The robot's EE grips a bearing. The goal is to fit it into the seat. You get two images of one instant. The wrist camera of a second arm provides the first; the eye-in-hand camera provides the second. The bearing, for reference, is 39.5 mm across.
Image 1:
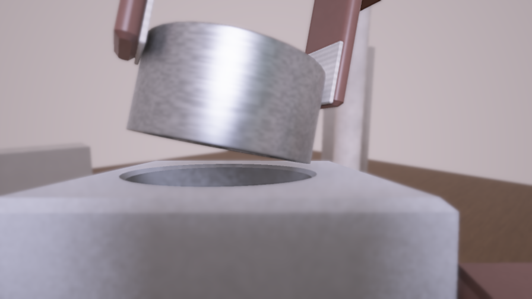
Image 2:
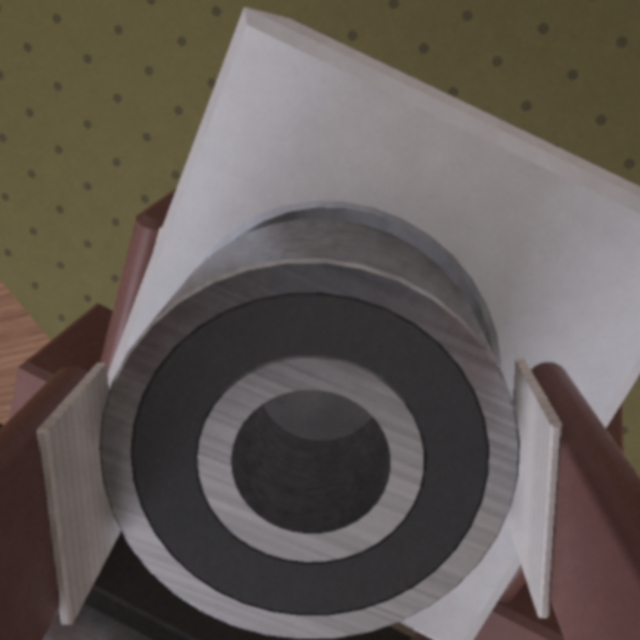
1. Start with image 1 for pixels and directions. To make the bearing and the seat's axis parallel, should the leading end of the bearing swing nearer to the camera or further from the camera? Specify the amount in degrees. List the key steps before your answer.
If it were straight, the bearing would be seen about 88° from end-on
It's seen about 91° from end-on
Its tail end leans 91 - 88 = 3° further from the camera, so its leading end points nearer to the camera
Answer: 3 degrees further
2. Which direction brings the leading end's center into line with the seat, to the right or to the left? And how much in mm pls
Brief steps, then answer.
Leading end at (221, 147), seat at (222, 171)
Gap along the axis ≈ 5.4 mm
Pushed straight in, it lands at (221, 171)
Its miss has a component of 0.4 px to the left
Scale that way ≈ 4.53 px/mm
Offset = 0.4 / 4.53 = 0.1 mm
Answer: 0.1 mm right
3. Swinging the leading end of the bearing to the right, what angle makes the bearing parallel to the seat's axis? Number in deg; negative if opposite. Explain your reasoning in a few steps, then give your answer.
Leading end at (221, 147)
10 mm back along its center line: (230, 103)
If it were straight, that would be at (221, 102)
The difference has a component of 8.5 px to the right
At about 4.54 px/mm, that's 8.5 / 4.54 = 1.9 mm
Its tail end leans asin(1.9 / 10) = 11° that way, so its leading end points to the left
Answer: 11
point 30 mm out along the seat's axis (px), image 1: (222, 35)
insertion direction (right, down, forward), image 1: [0.00, 1.00, 0.04]
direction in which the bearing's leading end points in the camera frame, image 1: [-0.18, 0.98, -0.04]
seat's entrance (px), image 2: (332, 366)
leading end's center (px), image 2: (321, 382)
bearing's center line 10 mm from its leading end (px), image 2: (316, 420)
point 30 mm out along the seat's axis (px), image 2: (253, 491)
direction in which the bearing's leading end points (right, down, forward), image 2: [-0.02, -0.26, 0.97]
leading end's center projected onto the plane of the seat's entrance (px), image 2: (331, 366)
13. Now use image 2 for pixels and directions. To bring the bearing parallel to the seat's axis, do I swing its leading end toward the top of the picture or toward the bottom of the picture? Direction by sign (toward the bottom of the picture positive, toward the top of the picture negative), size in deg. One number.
0
